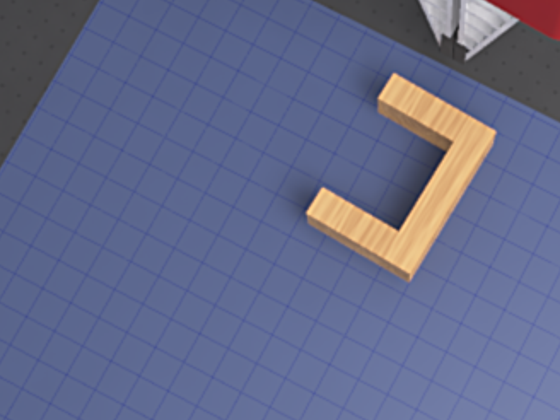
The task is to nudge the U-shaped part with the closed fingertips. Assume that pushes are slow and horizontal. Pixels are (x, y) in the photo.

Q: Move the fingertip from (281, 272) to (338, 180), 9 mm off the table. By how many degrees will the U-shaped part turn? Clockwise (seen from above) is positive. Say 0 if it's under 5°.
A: 17
